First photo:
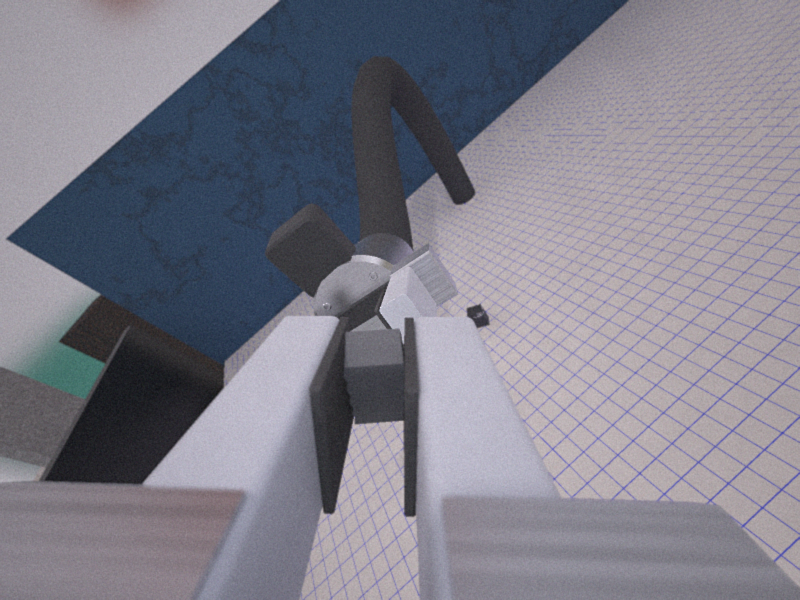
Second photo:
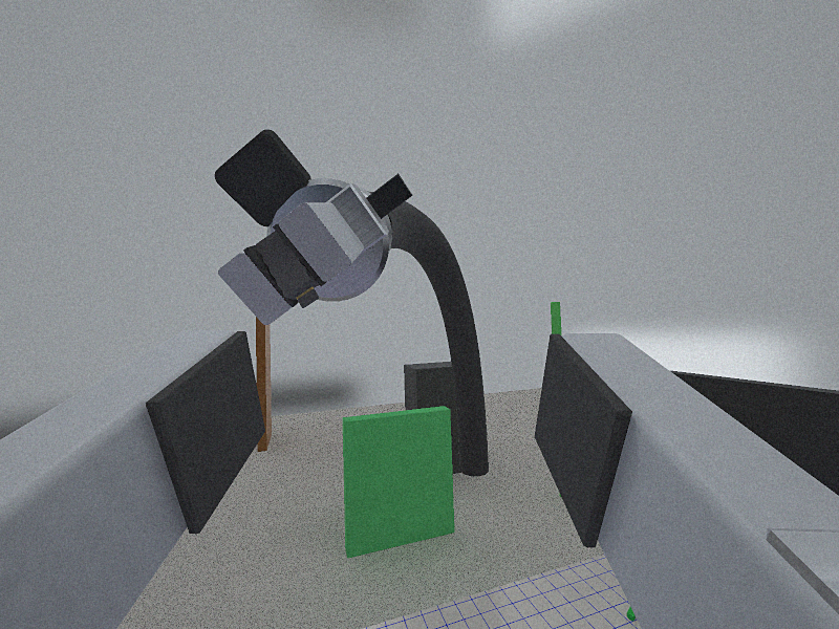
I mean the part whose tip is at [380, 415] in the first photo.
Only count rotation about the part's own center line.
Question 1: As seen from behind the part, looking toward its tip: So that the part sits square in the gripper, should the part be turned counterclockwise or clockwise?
Clockwise

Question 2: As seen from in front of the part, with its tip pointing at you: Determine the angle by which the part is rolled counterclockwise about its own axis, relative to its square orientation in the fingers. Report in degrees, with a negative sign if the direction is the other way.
-6
